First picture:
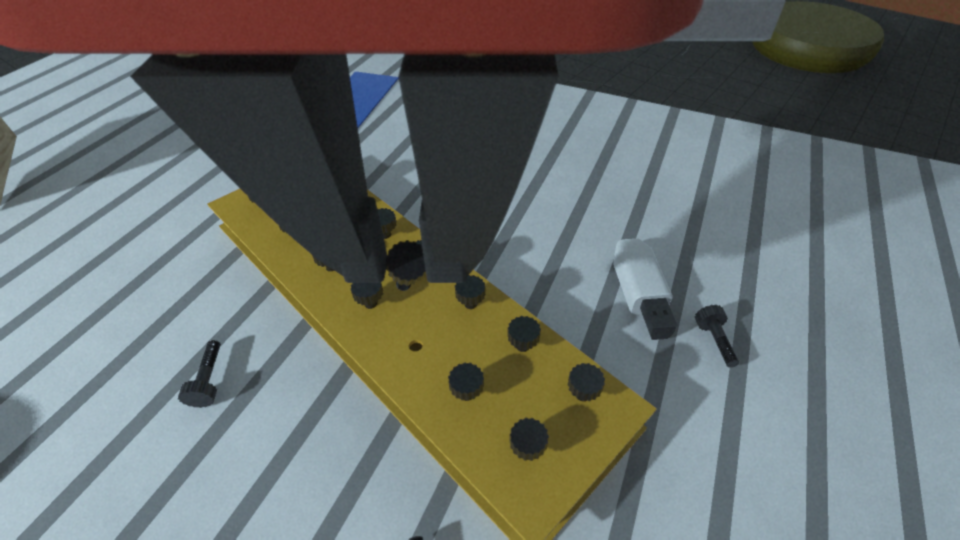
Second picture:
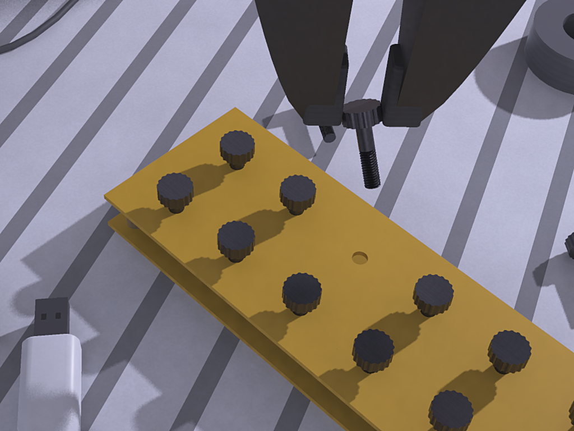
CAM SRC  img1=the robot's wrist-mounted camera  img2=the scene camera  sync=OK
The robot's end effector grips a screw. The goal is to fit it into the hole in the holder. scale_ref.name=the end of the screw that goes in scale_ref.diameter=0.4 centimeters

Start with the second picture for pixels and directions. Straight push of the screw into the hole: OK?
Not yet. Swing the screw's top 17.4° to the right and 22.9° toward the viewer, pivoting on its bottom. Then guide it straight in.
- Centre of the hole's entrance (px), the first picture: (415, 345)
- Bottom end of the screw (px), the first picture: (403, 283)
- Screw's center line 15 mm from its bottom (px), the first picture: (406, 267)
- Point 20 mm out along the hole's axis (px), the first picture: (407, 303)
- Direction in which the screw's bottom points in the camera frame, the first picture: [-0.21, 0.28, 0.94]
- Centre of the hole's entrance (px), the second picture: (359, 258)
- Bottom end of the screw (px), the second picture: (372, 185)
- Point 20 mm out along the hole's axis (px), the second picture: (368, 208)
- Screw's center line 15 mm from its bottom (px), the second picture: (363, 127)
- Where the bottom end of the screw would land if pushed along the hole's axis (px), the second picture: (359, 257)
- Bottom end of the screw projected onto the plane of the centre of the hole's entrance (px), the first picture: (415, 345)

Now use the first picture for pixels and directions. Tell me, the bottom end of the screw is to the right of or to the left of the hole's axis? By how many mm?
0.0 mm

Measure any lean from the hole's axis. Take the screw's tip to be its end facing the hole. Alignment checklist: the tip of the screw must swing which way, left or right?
right

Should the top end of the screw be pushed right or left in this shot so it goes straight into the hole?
Left.

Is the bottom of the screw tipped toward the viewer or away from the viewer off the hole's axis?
Away

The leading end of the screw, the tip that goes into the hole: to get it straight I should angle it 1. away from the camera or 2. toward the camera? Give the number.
2
